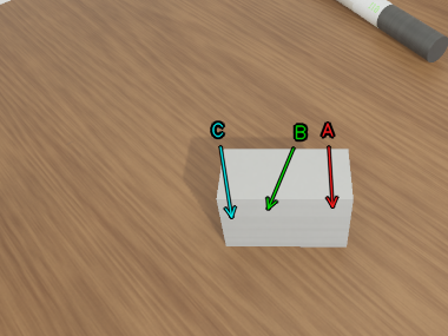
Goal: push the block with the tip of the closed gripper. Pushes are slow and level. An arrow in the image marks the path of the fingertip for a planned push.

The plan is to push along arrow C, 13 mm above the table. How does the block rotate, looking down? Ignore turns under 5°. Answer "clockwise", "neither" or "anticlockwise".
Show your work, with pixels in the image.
The push goes from (220, 146) to (231, 217).
In the image, it goes mostly down.
The center of mass is at (286, 198).
The push's line passes left of the center of mass.
Pushing down, left of the center of mass, turns it counterclockwise.
Answer: anticlockwise
